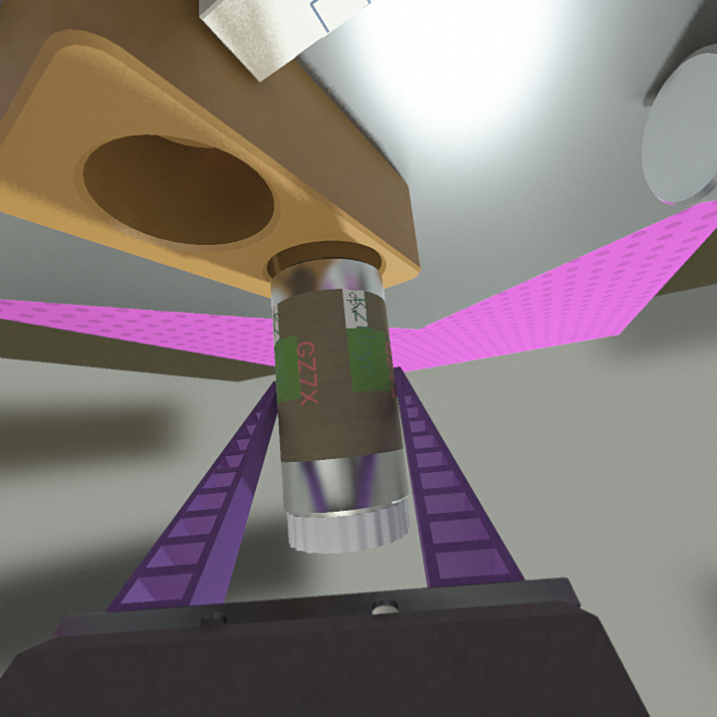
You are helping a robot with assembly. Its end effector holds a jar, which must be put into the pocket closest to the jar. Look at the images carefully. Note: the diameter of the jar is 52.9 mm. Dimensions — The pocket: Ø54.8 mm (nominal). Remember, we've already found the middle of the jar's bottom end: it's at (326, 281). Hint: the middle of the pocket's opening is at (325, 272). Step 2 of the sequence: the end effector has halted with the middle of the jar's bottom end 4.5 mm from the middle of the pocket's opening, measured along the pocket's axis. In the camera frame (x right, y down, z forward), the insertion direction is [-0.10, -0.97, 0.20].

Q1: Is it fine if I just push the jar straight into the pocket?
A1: Yes. It's lined up and straight, so push it straight in.
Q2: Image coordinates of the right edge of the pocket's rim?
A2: (381, 268)
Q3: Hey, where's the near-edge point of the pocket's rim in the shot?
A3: (322, 243)
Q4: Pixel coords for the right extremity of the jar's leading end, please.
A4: (377, 277)
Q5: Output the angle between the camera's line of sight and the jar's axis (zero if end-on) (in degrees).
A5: 66 deg
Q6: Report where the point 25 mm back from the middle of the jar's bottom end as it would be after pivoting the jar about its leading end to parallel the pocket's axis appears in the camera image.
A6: (331, 331)
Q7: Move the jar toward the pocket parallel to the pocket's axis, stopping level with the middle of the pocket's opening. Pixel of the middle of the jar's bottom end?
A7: (325, 272)
